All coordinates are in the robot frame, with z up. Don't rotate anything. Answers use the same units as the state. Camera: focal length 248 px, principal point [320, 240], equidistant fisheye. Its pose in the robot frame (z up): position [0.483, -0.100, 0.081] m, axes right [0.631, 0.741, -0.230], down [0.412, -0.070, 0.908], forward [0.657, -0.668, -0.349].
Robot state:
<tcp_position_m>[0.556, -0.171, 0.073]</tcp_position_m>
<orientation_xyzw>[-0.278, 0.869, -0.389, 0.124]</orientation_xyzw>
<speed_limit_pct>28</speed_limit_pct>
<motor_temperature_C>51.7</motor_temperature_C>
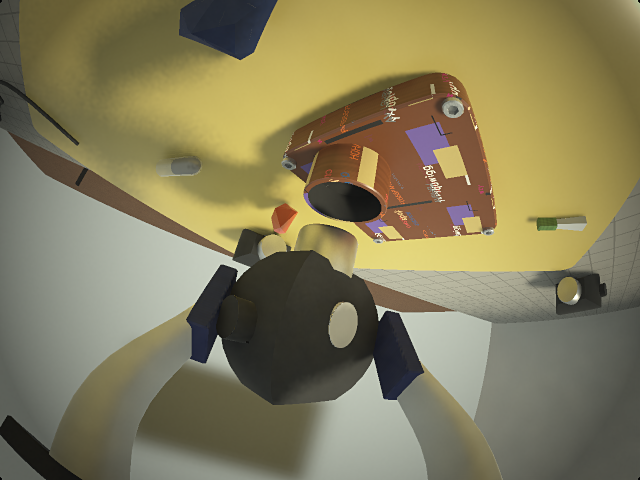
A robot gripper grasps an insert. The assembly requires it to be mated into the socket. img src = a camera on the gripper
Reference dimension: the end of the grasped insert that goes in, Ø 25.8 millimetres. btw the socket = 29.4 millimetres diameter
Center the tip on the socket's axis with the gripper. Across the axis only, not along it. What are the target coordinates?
[0.548, -0.159, 0.073]
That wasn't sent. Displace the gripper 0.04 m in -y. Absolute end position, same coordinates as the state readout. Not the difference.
[0.556, -0.211, 0.073]
